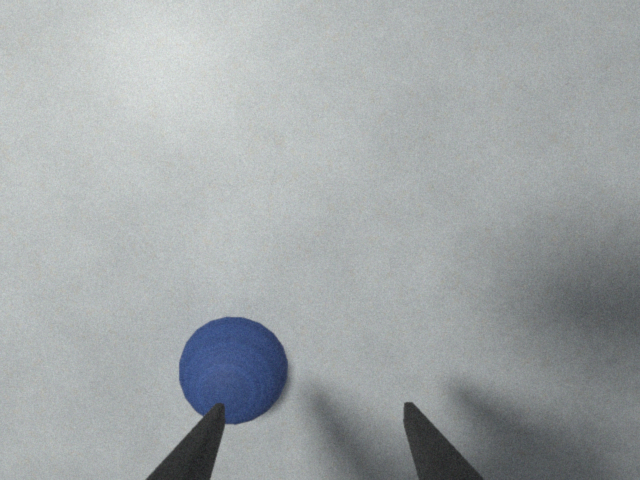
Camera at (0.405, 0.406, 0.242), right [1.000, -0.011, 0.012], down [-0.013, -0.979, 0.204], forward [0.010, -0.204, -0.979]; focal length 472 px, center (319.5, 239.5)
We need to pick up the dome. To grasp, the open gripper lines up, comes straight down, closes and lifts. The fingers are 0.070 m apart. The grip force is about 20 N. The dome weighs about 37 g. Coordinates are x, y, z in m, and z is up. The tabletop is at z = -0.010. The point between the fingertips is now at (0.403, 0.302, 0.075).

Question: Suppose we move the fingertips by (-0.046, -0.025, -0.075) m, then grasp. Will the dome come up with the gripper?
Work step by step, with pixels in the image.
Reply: Open fingertips: (169, 379) and (295, 378)
Their height above the table: 0.010 m
Way in: clear.
The fingers overlap it by 0.021 m from their tips.
Width at the pads: 0.057 m
Once gripped, the pads press on it about 20° from head-on.
Weight: about 37 g
Center of mass: (231, 377), 0.002 m horizontally from the middle of where it's gripped
The pads can hold that.
Answer: Yes.

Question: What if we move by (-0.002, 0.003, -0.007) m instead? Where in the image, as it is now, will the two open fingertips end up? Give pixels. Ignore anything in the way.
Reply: (223, 396) and (395, 395)

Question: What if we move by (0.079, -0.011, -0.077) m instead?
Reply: (393, 350) and (518, 350)
